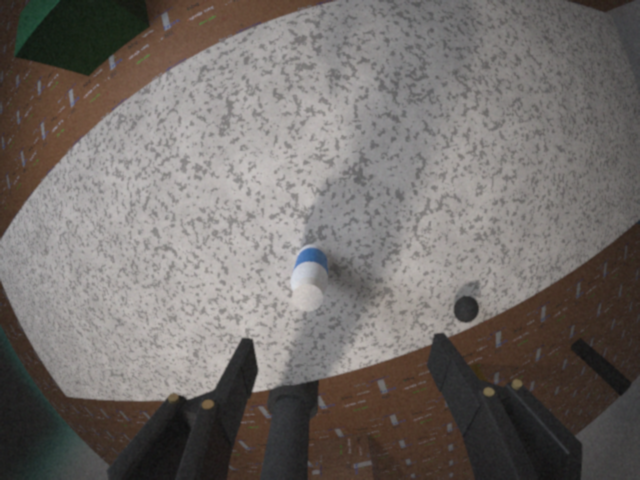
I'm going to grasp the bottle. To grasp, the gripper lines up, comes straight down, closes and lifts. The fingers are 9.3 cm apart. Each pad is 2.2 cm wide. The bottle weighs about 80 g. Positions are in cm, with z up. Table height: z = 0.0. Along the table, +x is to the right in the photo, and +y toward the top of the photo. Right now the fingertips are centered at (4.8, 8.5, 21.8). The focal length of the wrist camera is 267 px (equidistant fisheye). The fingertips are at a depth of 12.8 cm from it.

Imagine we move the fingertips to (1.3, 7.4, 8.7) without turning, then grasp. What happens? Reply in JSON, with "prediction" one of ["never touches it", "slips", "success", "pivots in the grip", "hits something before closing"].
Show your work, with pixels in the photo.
Open fingertips: (252, 278) and (346, 278)
Their height above the table: 8.7 cm
Way in: clear.
The fingers overlap it by 2.4 cm from their tips.
Width at the pads: 3.3 cm
Once gripped, the pads press on it about 15° from head-on.
Weight: about 80 g
Center of mass: (310, 273), 0.7 cm horizontally from the middle of where it's gripped
The pads can hold that.
Answer: {"prediction": "success"}

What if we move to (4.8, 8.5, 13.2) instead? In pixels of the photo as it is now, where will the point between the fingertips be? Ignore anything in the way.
(337, 287)

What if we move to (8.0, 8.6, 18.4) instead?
(391, 320)
